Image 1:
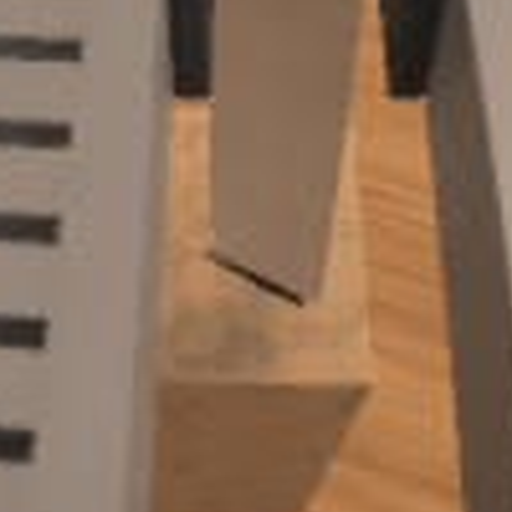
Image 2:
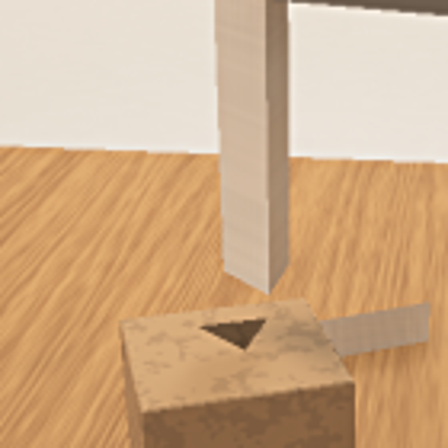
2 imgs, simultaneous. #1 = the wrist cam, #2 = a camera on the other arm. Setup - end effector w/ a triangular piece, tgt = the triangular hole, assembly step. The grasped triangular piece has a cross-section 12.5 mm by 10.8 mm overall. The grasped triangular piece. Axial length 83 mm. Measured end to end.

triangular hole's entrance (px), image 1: (268, 256)
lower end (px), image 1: (282, 252)
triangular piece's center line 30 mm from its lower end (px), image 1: (296, 85)
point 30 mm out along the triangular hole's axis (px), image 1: (302, 110)
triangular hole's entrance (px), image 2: (237, 331)
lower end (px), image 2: (261, 276)
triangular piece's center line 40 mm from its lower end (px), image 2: (257, 64)
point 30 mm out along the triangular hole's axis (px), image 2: (231, 177)
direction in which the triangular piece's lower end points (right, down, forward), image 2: [-0.01, 0.88, 0.47]
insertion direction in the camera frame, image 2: [0.00, 0.92, 0.40]
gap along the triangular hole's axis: 10 mm
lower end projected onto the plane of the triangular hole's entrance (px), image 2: (262, 327)
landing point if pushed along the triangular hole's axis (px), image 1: (271, 294)

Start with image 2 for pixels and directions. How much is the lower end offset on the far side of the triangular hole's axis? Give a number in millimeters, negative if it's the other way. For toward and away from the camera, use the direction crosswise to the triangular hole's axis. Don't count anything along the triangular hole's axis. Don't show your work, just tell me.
1

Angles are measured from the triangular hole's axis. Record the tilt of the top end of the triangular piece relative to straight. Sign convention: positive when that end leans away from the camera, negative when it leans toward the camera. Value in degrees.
-4.4°

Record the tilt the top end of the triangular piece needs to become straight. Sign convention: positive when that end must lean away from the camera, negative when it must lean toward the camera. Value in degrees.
4.4°

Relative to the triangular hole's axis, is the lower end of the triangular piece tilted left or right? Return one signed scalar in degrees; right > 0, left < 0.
-0.2

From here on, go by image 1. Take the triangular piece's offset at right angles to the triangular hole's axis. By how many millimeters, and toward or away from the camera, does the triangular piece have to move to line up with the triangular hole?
5 mm away from the camera.

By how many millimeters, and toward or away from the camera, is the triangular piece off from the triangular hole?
5 mm toward the camera.
